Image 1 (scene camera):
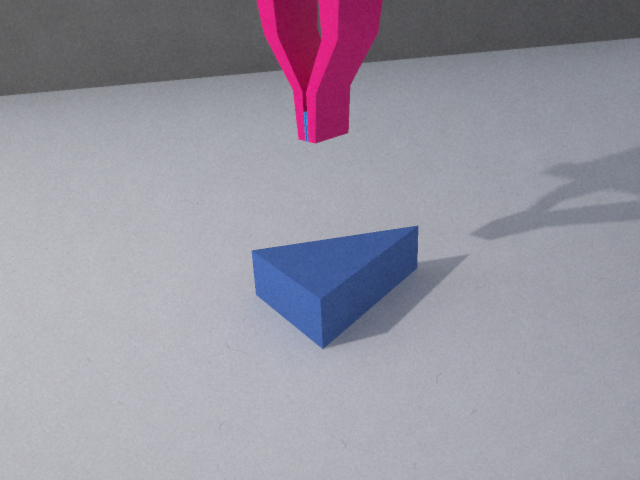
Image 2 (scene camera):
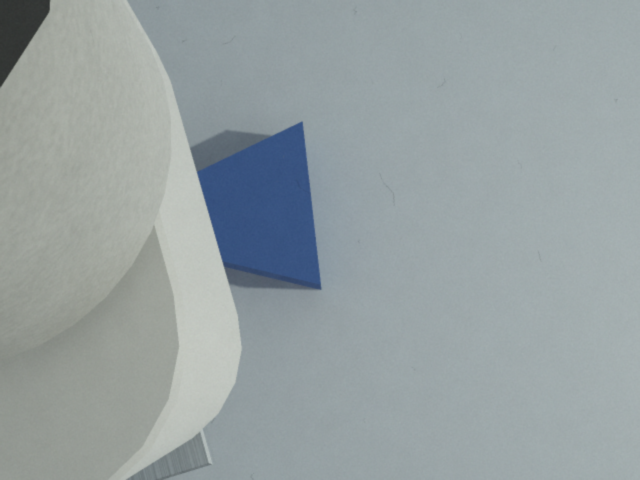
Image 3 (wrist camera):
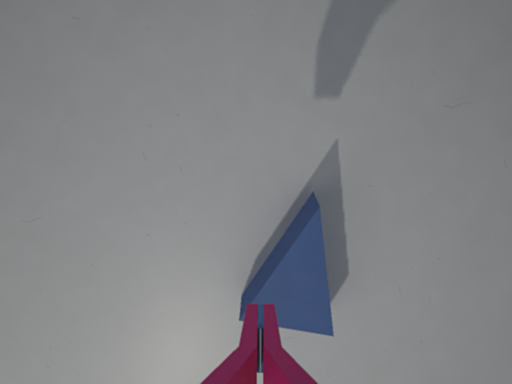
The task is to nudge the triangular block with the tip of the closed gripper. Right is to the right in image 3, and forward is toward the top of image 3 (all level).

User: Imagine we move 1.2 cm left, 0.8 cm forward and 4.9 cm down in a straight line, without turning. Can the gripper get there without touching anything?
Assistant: Yes.
